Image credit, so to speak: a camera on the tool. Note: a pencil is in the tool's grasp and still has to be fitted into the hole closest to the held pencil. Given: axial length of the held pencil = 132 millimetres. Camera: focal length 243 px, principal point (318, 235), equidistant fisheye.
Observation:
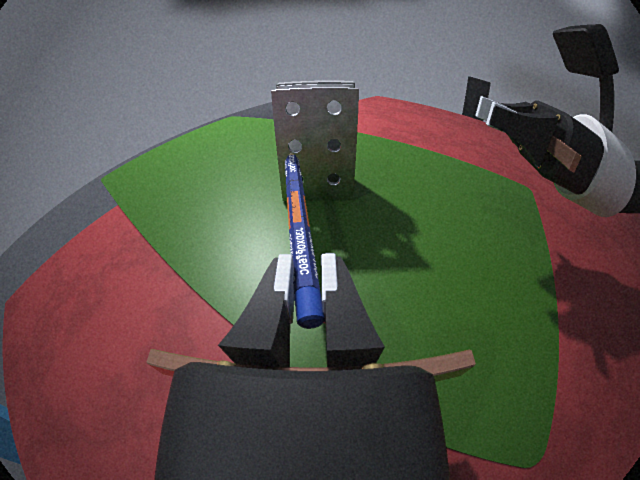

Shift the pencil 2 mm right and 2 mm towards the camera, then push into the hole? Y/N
No. Swing the pencil's tail end 8 degrees left, pivoting on its leading end. Then make that move, and slide it straight in.
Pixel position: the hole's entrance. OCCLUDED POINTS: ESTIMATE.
(295, 146)
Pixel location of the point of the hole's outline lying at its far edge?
(293, 152)
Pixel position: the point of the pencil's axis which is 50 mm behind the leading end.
(294, 189)
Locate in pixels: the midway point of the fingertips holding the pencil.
(308, 267)
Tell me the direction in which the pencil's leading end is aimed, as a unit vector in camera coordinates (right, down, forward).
[-0.14, -0.69, 0.71]
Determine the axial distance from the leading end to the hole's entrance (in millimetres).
10 mm
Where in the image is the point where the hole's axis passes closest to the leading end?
(293, 151)
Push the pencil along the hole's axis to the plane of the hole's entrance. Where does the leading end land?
(292, 148)
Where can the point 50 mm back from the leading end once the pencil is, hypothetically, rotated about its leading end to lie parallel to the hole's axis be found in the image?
(282, 186)
